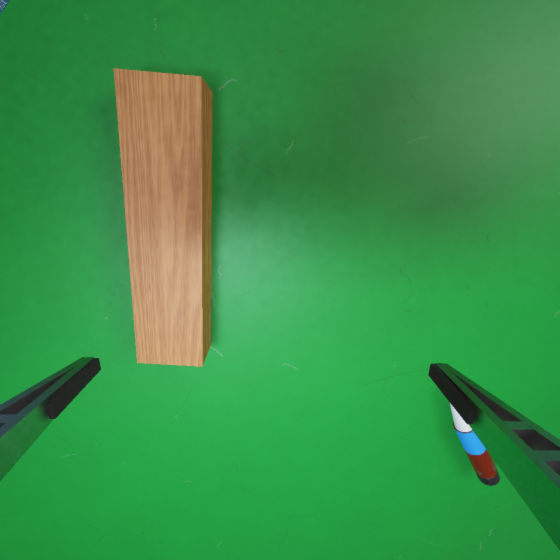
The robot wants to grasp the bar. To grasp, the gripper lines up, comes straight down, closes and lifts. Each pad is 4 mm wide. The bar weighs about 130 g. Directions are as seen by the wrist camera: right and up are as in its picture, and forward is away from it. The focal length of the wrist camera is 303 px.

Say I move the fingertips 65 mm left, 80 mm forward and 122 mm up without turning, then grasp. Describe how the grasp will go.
It's held firmly, and lifts cleanly.
